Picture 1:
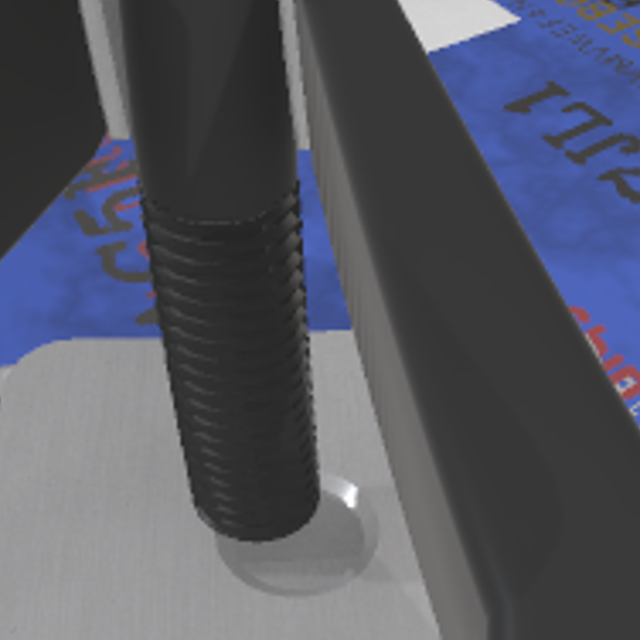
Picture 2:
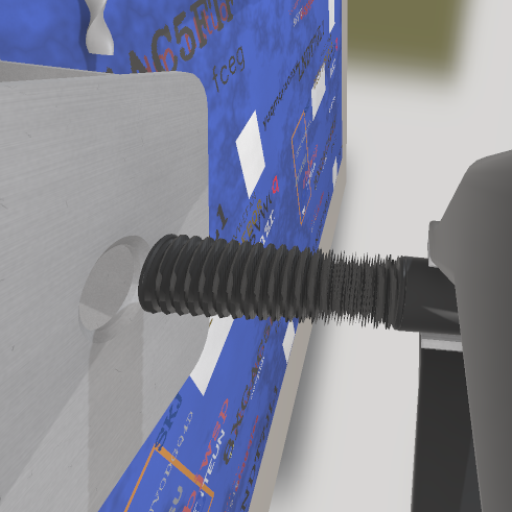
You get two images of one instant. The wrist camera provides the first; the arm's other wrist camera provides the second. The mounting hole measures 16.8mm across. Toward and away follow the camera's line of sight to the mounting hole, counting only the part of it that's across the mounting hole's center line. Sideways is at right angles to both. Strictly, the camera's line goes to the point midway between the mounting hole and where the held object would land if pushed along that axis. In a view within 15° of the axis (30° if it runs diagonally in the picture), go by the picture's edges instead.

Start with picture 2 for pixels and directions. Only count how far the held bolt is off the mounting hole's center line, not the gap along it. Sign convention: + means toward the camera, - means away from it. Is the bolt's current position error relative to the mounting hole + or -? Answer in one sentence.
The error is +.

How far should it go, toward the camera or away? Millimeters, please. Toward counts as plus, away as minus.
-1.9 mm

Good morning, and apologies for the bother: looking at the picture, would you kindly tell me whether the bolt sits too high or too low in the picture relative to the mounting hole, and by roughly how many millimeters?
Too high, by 3.6 mm

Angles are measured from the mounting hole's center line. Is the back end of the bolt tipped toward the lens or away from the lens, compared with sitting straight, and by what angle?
Away from the lens, 4°
